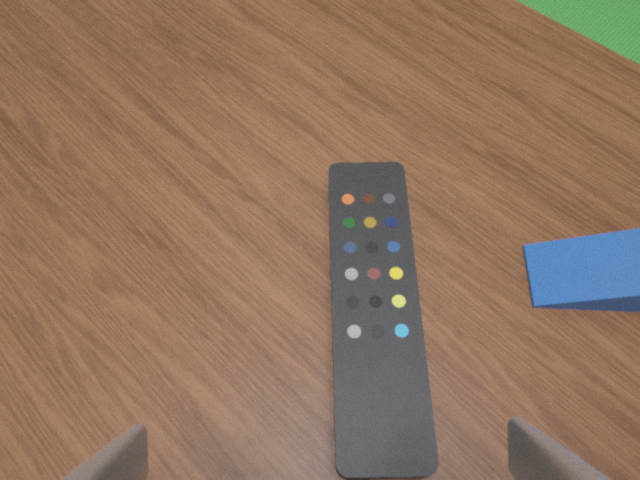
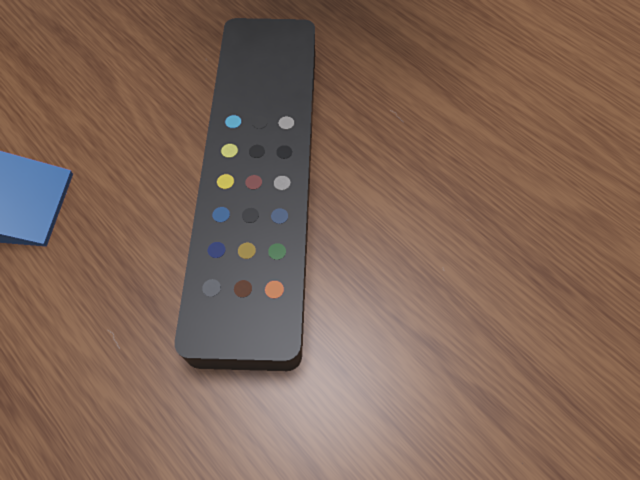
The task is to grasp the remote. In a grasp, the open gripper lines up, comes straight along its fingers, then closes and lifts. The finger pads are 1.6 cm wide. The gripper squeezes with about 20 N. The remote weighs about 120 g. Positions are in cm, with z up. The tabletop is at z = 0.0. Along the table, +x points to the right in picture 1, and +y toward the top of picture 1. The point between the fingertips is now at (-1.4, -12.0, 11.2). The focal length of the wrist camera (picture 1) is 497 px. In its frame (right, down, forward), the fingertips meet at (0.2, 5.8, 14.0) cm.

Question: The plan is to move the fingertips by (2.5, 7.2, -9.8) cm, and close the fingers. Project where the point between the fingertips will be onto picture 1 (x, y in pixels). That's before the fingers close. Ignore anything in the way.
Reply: (374, 320)

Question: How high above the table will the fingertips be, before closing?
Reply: 1.4 cm

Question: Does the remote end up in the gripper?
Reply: Yes
